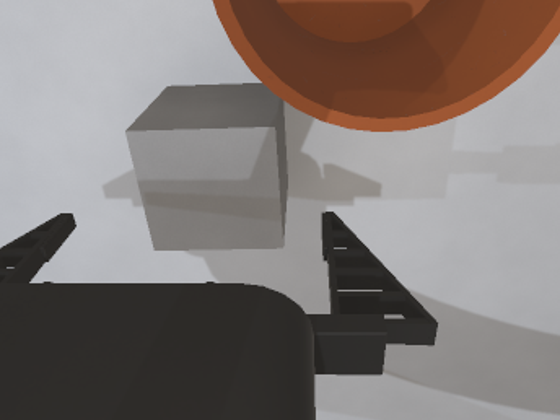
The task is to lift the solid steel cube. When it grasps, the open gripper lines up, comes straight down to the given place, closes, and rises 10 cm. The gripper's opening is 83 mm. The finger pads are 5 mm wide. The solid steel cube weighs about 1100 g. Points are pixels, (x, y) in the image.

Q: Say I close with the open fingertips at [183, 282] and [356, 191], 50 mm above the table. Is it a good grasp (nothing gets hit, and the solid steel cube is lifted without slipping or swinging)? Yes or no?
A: No
